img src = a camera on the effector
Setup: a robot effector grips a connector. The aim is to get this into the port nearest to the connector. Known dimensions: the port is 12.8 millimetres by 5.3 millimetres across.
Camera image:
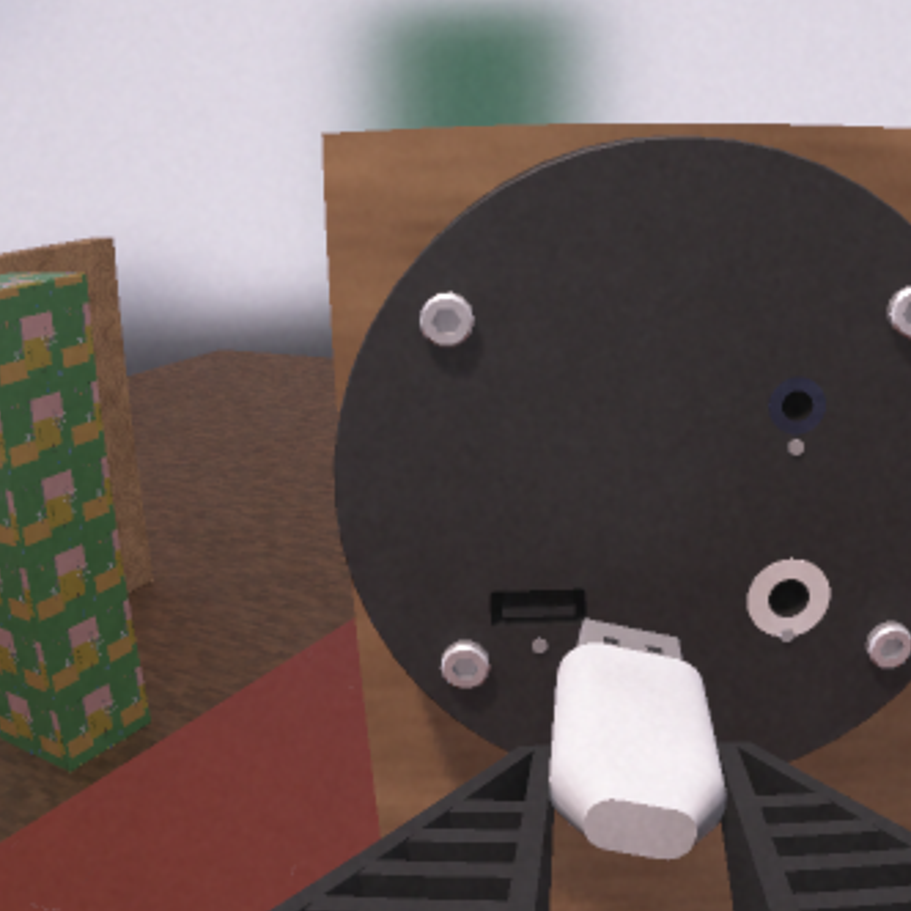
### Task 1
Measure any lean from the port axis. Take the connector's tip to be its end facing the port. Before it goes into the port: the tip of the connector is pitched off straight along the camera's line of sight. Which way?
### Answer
Away from the lens
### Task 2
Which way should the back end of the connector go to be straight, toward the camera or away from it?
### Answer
Away from the camera, by 3.7°.
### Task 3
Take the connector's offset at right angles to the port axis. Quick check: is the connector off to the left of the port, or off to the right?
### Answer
It's off to the right.
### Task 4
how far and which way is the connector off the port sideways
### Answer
11 mm right
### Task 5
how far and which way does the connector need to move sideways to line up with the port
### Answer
11 mm left
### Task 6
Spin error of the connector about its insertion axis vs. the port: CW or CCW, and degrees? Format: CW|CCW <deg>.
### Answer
CW 13.6
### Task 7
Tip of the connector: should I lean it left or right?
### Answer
Left.
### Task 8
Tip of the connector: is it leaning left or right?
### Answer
Right.
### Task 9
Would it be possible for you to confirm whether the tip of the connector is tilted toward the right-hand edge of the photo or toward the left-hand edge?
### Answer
It is tilted toward the right-hand edge.
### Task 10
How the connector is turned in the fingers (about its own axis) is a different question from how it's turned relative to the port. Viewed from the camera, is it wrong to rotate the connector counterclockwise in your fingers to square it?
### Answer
No
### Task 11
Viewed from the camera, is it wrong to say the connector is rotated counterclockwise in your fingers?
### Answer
Yes
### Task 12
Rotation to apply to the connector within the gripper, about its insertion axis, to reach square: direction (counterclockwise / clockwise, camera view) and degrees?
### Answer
counterclockwise, 13.6°
